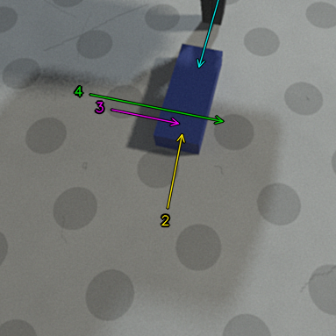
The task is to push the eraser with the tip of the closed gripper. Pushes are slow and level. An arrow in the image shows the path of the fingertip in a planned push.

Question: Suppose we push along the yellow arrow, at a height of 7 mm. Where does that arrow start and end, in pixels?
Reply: From (167, 208) to (182, 134)

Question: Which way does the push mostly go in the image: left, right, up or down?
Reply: up

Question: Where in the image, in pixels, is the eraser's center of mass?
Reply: (190, 97)

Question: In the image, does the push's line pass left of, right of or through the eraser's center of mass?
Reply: Through it

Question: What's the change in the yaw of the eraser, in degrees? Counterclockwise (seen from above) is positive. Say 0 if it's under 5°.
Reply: 0
